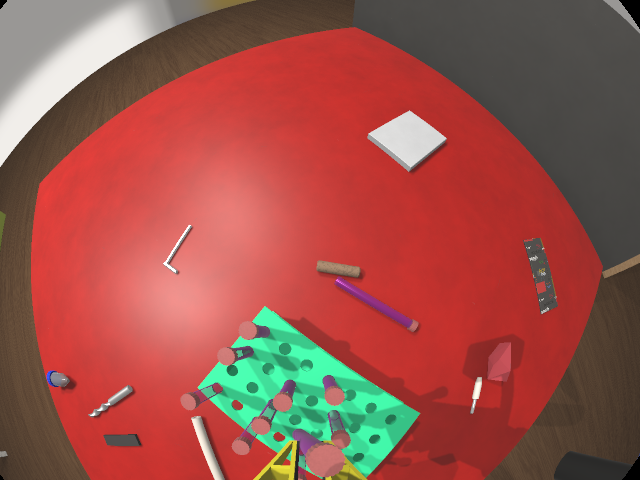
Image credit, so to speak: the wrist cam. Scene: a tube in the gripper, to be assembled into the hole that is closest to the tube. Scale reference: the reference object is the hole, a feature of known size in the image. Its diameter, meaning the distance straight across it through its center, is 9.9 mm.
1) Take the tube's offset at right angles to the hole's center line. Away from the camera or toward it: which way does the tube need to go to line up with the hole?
away
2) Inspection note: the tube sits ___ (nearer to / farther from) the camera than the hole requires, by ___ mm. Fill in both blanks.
Nearer to, 2.4 mm
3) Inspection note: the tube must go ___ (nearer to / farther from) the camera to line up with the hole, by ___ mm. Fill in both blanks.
Farther from, 2.4 mm
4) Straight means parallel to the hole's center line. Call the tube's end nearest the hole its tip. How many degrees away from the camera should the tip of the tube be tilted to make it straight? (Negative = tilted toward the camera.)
-19°
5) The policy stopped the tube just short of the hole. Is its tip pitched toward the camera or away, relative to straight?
Its tip is pitched away from the camera.
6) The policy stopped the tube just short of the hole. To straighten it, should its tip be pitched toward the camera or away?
Its tip should be pitched toward the camera.
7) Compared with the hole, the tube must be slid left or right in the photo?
Left
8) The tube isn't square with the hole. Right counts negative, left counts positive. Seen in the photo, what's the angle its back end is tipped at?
-5°
